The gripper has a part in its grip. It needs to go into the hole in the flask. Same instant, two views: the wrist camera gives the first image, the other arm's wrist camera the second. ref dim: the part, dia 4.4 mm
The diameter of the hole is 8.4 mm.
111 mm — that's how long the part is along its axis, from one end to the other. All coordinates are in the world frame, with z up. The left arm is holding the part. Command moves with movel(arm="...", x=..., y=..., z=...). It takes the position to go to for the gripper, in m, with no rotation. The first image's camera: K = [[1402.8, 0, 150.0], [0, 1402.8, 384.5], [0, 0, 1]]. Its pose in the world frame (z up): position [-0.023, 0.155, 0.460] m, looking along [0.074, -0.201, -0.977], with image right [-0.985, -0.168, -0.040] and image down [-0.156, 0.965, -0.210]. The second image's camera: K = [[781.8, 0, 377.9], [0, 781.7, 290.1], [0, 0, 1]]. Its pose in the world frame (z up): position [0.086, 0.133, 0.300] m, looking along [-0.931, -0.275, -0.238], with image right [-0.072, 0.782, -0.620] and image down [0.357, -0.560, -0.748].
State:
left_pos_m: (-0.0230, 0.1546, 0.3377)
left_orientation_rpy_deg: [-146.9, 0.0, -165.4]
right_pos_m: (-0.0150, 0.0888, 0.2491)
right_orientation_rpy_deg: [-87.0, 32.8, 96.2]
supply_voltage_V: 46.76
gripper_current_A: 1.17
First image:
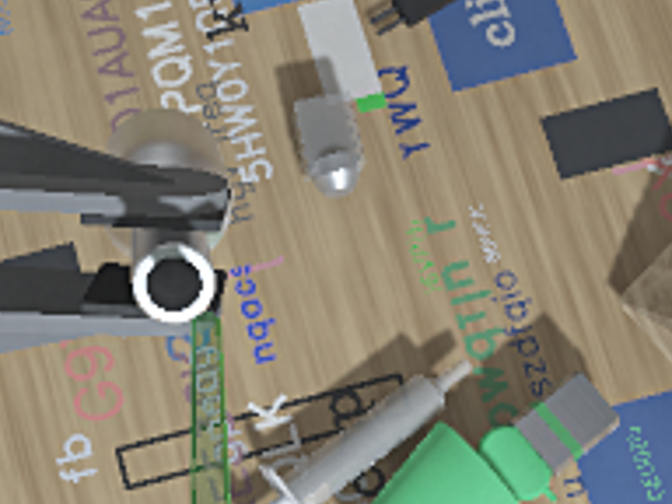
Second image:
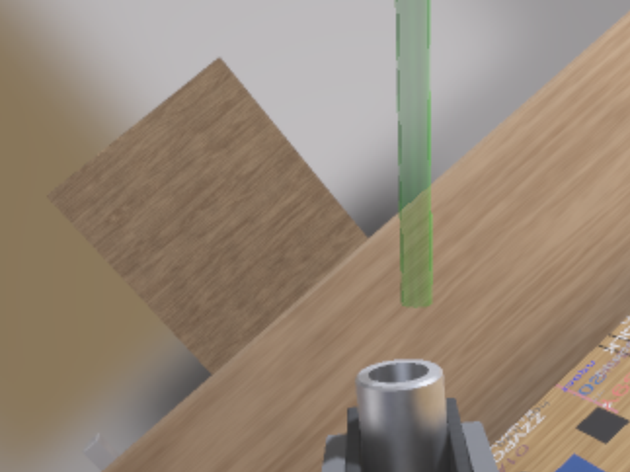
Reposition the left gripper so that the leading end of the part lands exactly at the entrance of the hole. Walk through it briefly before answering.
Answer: Now at (-0.0230, 0.1546, 0.3377)
Move by (0.0058, -0.0066, -0.0048)
x: -0.0230 + 0.0058 = -0.0172
y: 0.1546 - 0.0066 = 0.1480
z: 0.3377 - 0.0048 = 0.3329
So: movel(arm="left", x=-0.0172, y=0.1480, z=0.3329)

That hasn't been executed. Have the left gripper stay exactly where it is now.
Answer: movel(arm="left", x=-0.0230, y=0.1546, z=0.3377)
